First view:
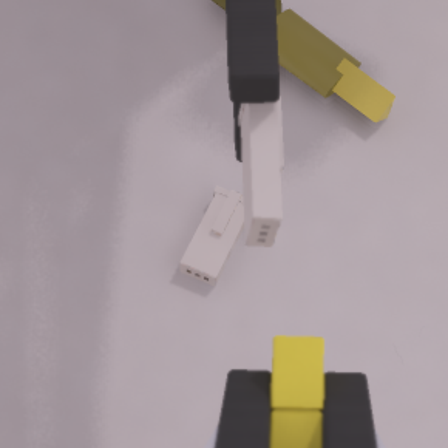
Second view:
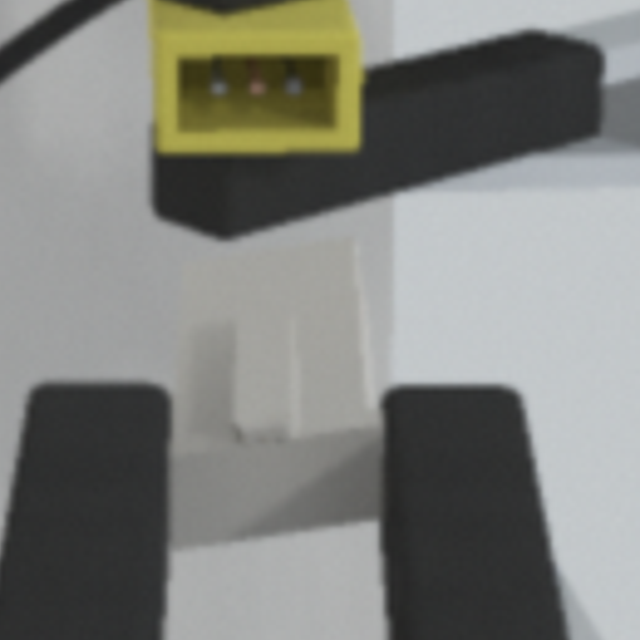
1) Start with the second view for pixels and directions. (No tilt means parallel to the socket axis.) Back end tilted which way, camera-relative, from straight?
Away from the camera.
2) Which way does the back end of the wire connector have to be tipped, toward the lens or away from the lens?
Toward the lens
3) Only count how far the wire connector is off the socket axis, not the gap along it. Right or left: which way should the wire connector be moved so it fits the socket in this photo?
right
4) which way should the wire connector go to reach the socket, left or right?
right
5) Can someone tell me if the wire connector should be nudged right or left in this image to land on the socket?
It should be nudged right.
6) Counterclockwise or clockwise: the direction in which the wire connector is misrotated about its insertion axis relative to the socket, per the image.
counterclockwise
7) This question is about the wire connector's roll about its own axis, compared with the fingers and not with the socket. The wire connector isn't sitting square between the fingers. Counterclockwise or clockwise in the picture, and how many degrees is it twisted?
Counterclockwise, 10.1°
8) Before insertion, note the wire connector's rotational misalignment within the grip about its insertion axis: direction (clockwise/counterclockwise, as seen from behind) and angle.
Counterclockwise, 10.1°
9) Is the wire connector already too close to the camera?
No
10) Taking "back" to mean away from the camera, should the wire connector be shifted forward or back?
forward
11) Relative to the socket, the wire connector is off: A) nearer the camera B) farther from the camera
B
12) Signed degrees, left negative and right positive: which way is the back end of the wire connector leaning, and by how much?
-3.8°
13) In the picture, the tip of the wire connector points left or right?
right
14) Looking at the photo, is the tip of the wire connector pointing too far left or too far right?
It's pointing too far right.
